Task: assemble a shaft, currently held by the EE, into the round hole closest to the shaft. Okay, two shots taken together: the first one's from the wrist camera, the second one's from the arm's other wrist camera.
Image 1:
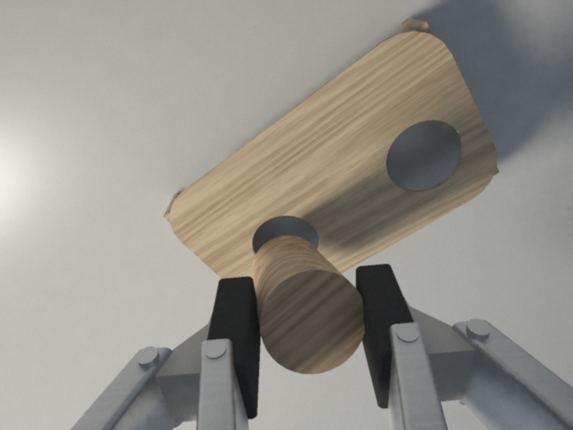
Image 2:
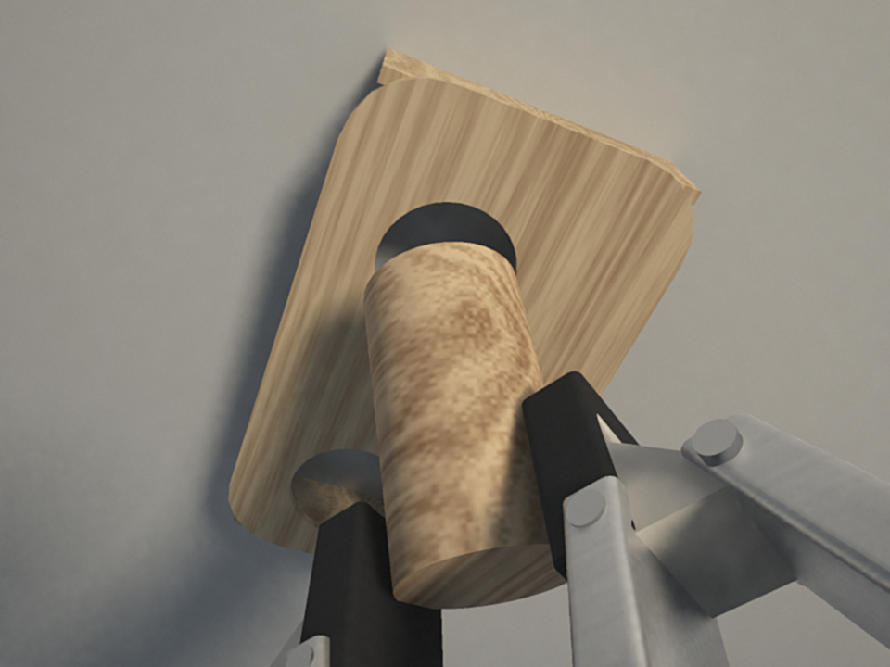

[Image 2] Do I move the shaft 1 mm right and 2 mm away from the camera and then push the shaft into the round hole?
Not yet. Swing the shaft's tail end 6° left and 24° toward the camera, pivoting on its tip. Then make that move, and push it straight in.
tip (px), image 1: (287, 270)
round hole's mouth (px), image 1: (285, 244)
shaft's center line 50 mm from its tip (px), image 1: (313, 321)
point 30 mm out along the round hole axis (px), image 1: (287, 294)
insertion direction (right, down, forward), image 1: [-0.02, -0.51, 0.86]
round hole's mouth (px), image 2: (445, 269)
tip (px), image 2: (440, 294)
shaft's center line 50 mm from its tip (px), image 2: (491, 573)
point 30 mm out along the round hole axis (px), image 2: (451, 350)
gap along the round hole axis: 14 mm
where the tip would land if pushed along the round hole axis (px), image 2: (438, 261)
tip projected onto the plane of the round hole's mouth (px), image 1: (286, 248)

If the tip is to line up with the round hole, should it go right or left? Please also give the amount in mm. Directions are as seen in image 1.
0 mm

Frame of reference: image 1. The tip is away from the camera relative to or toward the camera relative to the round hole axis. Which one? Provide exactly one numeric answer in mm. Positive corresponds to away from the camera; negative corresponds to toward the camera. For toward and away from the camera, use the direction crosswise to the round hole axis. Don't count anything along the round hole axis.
2
